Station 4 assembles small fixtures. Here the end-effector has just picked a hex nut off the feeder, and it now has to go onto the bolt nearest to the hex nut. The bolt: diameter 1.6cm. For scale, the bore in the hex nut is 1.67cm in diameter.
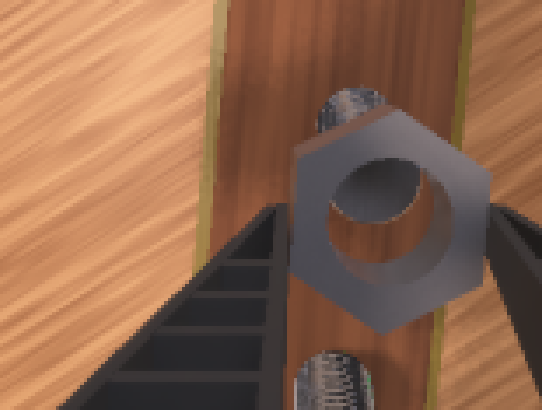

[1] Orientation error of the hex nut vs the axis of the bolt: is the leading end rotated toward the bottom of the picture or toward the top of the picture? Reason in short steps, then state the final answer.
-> Leading end at (376, 204)
10 mm back along its center line: (386, 217)
If it were straight, that would be at (382, 224)
The difference has a component of 6.9 px toward the top of the picture
At about 7.3 px/mm, that's 6.9 / 7.3 = 0.9 mm
Its back end leans asin(0.9 / 10) = 5° that way, so its leading end points toward the bottom of the picture
Final answer: Down

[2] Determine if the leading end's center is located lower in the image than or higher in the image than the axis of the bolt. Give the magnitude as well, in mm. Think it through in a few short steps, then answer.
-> Leading end at (376, 204), bolt at (372, 176)
Gap along the axis ≈ 8.7 mm
Pushed straight on, it lands at (372, 190)
Its miss has a component of 13.2 px toward the bottom of the picture
Scale that way ≈ 6.42 px/mm
Offset = 13.2 / 6.42 = 2.1 mm
Final answer: 2.1 mm lower
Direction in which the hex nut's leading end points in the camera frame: [-0.06, 0.02, 1.00]
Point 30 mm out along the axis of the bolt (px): (390, 233)
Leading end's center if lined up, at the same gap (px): (377, 190)
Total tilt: 7°
